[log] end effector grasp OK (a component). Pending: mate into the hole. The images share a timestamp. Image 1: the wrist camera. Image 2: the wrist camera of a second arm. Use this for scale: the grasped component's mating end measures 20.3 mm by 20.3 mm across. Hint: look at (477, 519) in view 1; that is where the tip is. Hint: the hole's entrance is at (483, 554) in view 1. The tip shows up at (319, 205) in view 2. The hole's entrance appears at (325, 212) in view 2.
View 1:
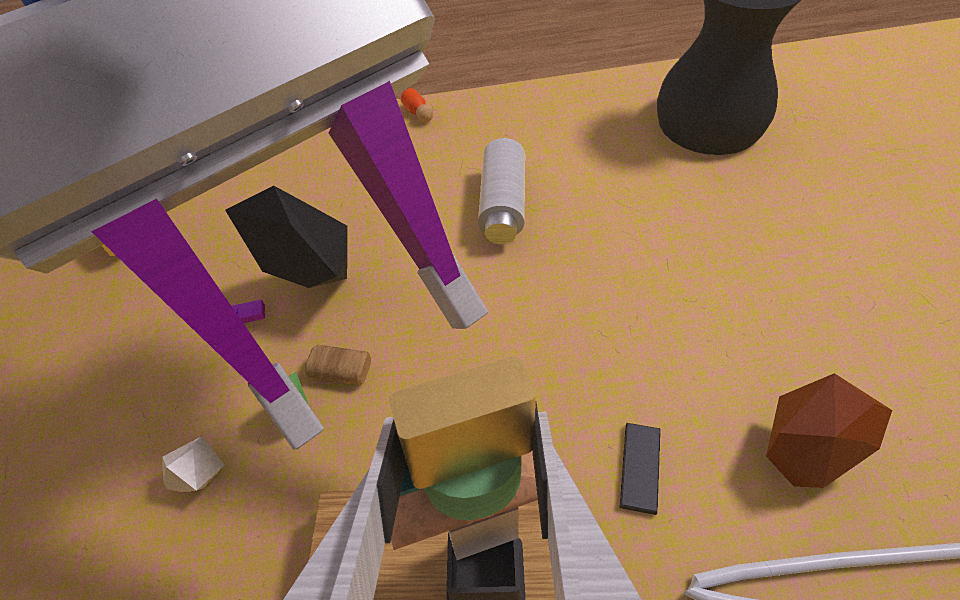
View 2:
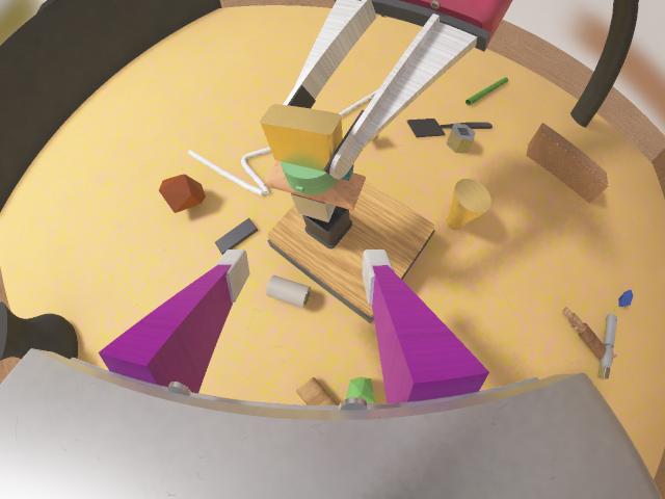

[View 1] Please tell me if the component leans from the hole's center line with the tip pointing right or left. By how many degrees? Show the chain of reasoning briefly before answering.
Tip at (477, 519)
50 mm back along its center line: (468, 444)
If it were straight, that would be at (468, 444)
The difference has a component of 0.0 px left
At about 3.85 px/mm, that's 0.0 / 3.85 = 0.0 mm
Its tail end leans asin(0.0 / 50) = 0° that way
Final answer: 0°
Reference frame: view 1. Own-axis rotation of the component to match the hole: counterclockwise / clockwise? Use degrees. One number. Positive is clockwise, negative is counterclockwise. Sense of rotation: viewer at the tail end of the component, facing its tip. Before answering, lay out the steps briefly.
Across its tip, its midline runs from (449, 529) to (505, 510)
Matched to the hole, that would run from (448, 520) to (507, 519)
So it's rolled about 18° counterclockwise
Final answer: 18
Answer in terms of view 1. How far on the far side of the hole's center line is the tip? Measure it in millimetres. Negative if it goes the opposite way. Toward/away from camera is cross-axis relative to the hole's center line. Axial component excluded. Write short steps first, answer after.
View 1: tip at (477, 519), hole at (483, 554)
View 2: tip at (319, 205), hole at (325, 212)
Let g be the gap along the axis, d the offset away from view 1's camera, and s the offset to the right in view 1
s ≈ -0.3 mm
In view 1 it looks 10.3 mm out along the axis: 0.32 g + 0.95 d = 10.3
In view 2 it looks 5.4 mm out along the axis: 0.48 g - 0.65 d + 0.59 s = 5.4
Solving: g = 18.1 mm, d = 4.8 mm
Final answer: 4.8
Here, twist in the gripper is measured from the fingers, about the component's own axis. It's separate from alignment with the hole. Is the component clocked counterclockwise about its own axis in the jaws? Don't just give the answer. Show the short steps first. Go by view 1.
Across its tip, its midline runs from (449, 529) to (505, 510)
Square in the fingers, that would run from (448, 520) to (507, 519)
So it's rolled about 18° counterclockwise
Final answer: yes
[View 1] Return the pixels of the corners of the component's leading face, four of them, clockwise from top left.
(441, 502), (496, 483), (516, 538), (458, 559)
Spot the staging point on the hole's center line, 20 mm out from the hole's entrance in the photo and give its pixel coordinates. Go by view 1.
(480, 531)
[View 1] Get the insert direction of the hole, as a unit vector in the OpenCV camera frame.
[0.05, 0.67, 0.74]
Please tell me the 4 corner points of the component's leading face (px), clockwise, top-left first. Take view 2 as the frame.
(311, 189), (339, 196), (328, 222), (299, 213)
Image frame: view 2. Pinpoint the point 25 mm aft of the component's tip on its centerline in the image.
(314, 182)
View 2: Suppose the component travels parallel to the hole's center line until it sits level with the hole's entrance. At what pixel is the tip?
(322, 217)
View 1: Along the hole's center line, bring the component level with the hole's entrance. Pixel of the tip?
(480, 540)
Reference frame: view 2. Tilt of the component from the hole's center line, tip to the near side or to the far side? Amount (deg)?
0°
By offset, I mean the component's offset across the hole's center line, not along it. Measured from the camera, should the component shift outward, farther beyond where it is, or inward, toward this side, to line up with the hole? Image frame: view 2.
Outward
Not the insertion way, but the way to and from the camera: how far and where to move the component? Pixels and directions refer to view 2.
3.6 mm farther from the camera
